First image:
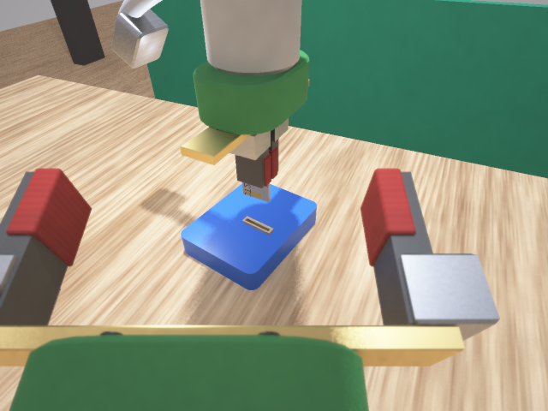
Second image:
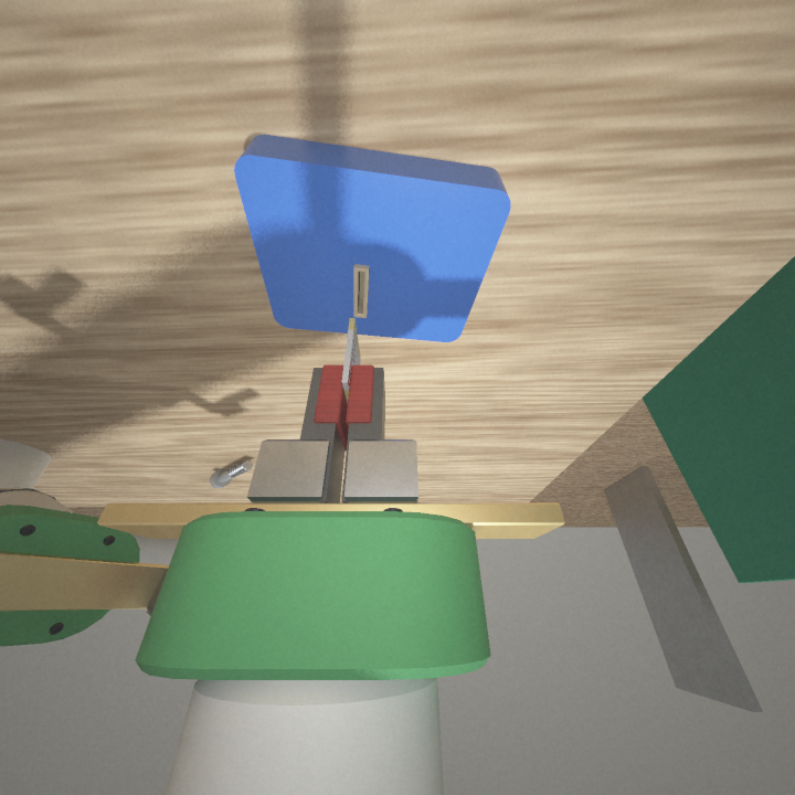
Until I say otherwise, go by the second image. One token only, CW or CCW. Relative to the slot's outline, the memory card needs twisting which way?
CW
